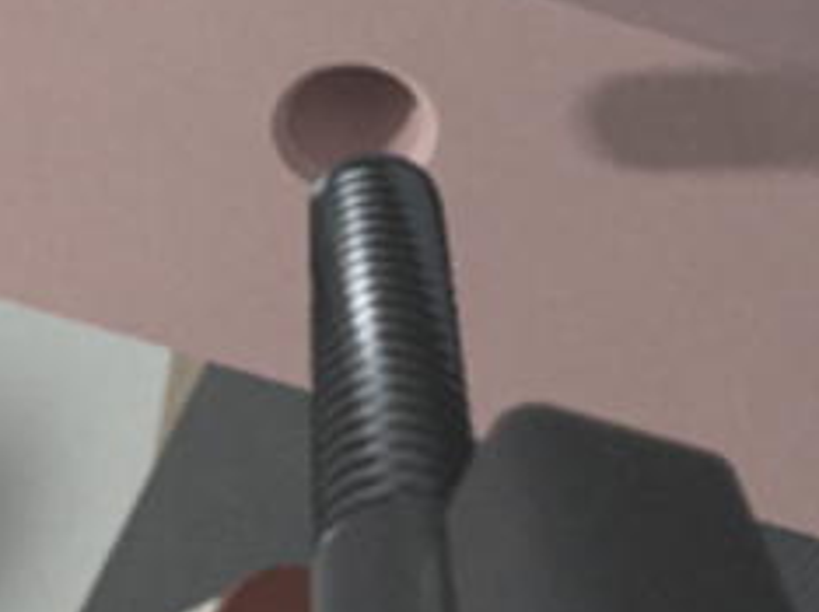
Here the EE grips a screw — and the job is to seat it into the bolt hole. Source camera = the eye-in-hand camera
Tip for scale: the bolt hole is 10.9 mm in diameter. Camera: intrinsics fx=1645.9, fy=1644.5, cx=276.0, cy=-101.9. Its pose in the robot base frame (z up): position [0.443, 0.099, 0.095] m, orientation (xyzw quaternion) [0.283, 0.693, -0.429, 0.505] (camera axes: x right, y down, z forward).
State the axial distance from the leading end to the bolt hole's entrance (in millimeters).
10.1 mm
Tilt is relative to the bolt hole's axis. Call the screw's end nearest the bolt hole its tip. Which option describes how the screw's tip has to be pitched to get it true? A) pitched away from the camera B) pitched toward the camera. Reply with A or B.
B
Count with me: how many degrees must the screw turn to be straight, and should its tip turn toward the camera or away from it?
5.1 degrees, toward the camera.
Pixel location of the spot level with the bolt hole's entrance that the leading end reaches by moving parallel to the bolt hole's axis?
(374, 122)
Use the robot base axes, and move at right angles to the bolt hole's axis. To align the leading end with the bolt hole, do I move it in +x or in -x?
+x
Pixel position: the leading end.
(375, 205)
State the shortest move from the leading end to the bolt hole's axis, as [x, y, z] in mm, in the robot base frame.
[1.2, 0.0, 1.2]
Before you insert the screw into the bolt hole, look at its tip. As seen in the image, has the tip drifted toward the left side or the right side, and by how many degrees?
The left side, 2.0 degrees
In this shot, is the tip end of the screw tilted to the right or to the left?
It's tilted to the left.
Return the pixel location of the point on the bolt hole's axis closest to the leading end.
(353, 212)
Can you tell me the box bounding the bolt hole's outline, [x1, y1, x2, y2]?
[285, 72, 423, 183]
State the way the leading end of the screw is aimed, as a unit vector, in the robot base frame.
[0.08, -1.00, 0.00]
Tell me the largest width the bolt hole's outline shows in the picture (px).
138 px
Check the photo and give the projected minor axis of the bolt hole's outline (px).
110 px
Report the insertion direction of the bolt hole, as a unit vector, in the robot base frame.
[-0.01, -1.00, 0.00]
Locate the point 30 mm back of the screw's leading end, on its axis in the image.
(397, 510)
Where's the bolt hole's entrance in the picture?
(354, 129)
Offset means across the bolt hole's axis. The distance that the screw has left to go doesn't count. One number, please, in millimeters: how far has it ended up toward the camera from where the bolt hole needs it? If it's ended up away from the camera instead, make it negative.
+0.7 mm
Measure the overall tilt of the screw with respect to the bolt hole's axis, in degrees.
5.5°
